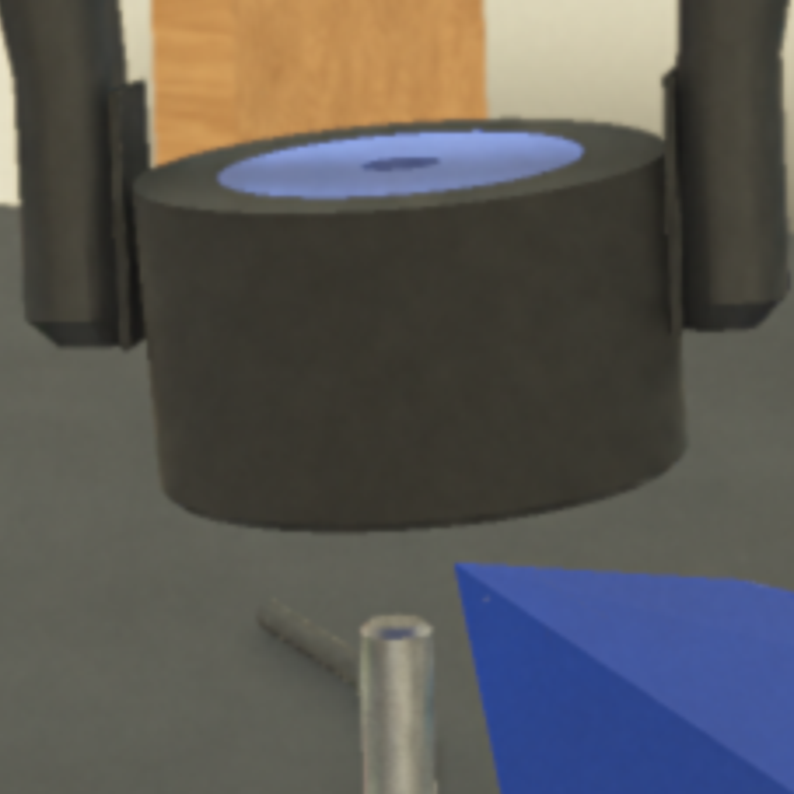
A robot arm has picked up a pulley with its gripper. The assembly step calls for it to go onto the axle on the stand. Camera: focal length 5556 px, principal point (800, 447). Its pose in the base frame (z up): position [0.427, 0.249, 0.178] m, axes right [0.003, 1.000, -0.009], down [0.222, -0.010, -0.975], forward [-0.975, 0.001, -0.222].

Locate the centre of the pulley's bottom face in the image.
(425, 472)

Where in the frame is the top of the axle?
(395, 621)

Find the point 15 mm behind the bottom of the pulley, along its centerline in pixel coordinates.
(408, 255)

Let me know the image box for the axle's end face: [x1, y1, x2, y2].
[368, 614, 423, 628]

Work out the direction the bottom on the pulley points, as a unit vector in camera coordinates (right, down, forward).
[0.06, 0.97, 0.22]

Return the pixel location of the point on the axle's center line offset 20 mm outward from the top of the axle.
(388, 338)

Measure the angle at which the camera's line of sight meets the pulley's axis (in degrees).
78

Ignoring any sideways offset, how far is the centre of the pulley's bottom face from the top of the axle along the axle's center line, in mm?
11.7 mm

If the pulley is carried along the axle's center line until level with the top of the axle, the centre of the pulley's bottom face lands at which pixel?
(429, 638)

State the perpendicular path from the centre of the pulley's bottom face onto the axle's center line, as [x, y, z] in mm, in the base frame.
[-4.7, -2.6, 0.0]

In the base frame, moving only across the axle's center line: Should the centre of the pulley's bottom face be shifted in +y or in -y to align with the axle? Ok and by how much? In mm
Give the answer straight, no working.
2.6 mm -y

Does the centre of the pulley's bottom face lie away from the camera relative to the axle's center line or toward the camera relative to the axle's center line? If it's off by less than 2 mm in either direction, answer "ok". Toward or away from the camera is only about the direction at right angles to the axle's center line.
Toward

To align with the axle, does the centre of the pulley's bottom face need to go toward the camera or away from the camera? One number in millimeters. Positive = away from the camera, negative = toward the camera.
4.9

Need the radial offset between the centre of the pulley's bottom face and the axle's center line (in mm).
5.4
